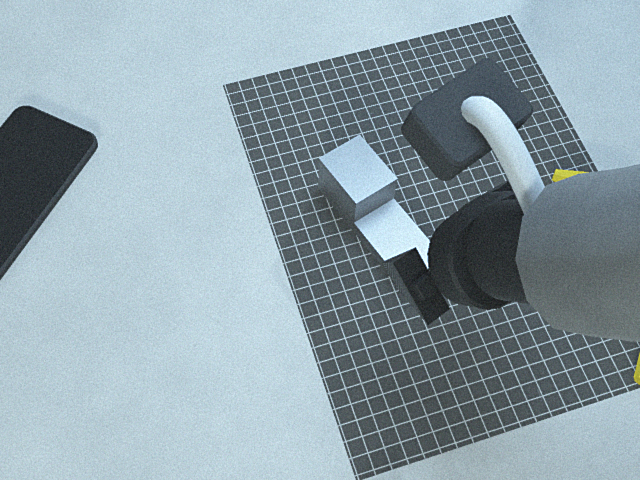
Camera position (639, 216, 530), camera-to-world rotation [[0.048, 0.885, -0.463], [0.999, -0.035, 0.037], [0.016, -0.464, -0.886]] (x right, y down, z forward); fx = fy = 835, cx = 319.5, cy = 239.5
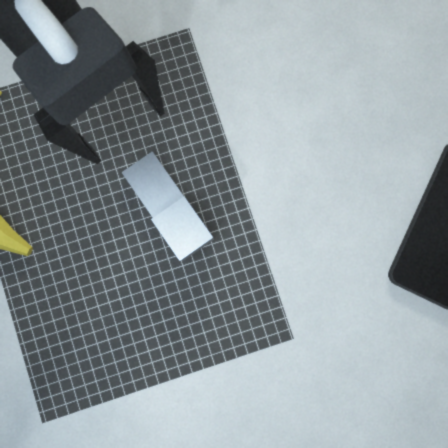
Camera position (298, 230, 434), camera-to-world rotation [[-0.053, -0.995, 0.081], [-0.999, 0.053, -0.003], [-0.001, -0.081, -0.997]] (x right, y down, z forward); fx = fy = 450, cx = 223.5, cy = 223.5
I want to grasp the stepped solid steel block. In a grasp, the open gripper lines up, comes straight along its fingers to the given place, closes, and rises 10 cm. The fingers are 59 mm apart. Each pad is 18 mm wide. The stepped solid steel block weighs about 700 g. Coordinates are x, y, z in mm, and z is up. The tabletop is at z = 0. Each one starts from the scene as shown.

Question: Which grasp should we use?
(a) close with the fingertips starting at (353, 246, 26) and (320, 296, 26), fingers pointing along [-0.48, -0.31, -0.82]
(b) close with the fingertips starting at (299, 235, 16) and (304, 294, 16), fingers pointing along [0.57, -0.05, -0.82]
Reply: (a)
